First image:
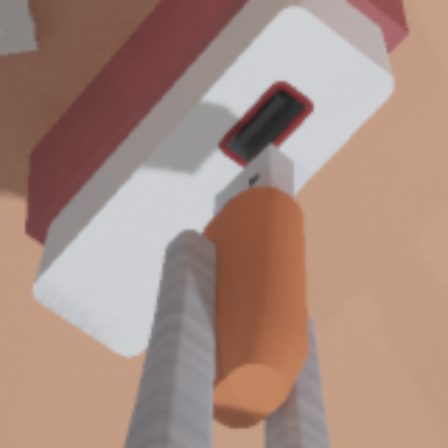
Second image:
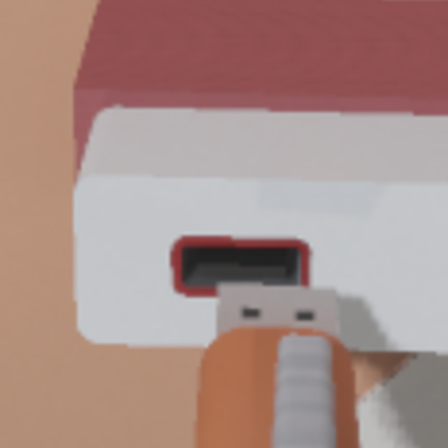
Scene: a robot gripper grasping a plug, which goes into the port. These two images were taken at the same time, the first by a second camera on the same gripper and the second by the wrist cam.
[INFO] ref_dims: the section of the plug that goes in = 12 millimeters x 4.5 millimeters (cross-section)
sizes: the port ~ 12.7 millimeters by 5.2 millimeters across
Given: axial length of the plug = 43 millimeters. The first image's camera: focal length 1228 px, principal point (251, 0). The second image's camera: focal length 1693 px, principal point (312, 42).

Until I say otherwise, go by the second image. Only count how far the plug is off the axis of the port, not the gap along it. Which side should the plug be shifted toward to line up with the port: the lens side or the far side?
the far side
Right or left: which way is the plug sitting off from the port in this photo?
right
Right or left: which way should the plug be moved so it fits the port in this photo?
left
